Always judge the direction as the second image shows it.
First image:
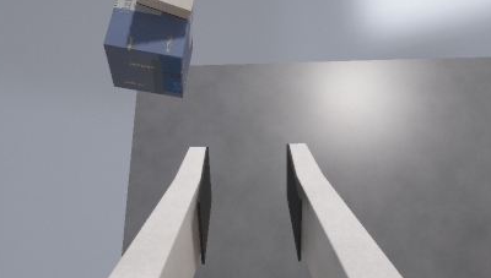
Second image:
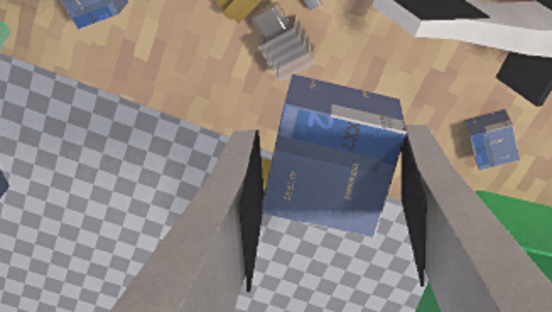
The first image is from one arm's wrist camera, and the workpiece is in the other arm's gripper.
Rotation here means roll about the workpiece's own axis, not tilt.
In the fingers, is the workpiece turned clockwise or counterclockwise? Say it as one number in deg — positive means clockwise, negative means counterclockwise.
15
